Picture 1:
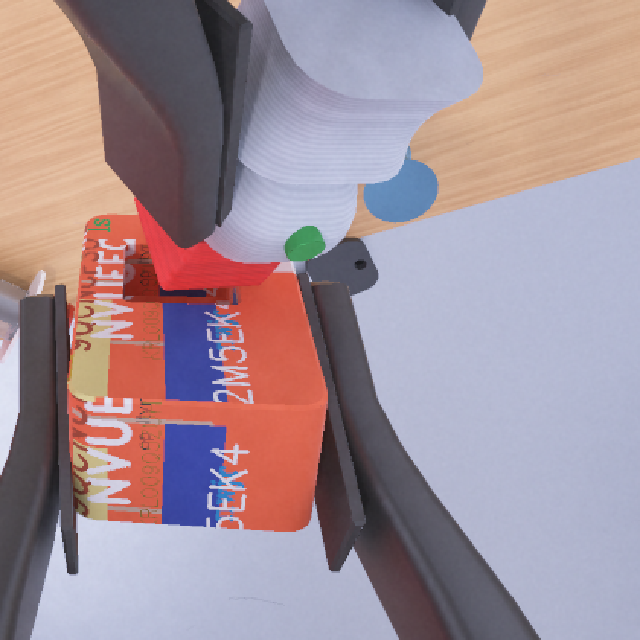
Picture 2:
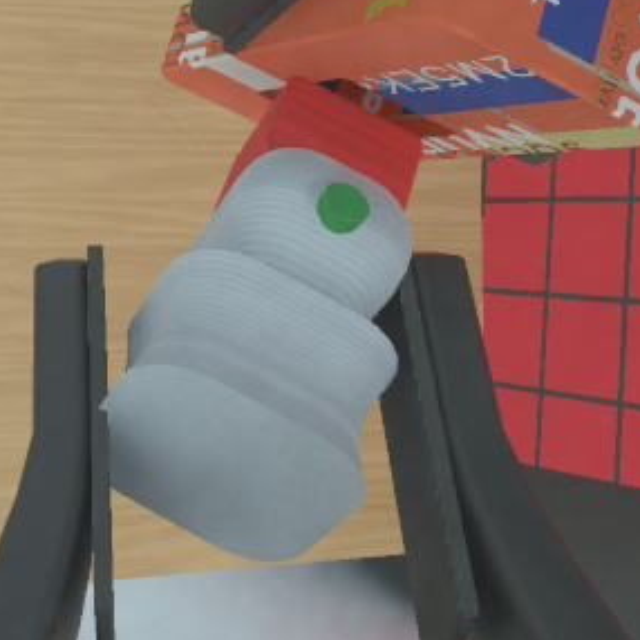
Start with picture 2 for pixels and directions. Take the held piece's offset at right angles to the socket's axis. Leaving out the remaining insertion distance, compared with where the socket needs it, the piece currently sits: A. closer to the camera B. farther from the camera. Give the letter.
A

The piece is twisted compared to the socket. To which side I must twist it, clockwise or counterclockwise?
Clockwise

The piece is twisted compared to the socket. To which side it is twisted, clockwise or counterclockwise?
Counterclockwise

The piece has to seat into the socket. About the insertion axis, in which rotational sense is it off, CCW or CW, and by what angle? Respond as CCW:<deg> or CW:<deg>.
CCW:21

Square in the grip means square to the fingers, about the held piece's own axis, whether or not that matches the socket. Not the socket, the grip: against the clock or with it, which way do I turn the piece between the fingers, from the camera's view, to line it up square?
against

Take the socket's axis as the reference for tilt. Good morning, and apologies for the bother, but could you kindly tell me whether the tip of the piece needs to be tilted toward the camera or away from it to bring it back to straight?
Toward

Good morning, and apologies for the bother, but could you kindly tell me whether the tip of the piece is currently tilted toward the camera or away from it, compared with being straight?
Away

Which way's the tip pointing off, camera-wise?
Away from the camera.

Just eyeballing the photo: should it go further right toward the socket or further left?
It should go further right.

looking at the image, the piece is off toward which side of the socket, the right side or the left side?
the left side

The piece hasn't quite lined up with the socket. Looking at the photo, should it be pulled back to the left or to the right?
It should be pulled back to the right.
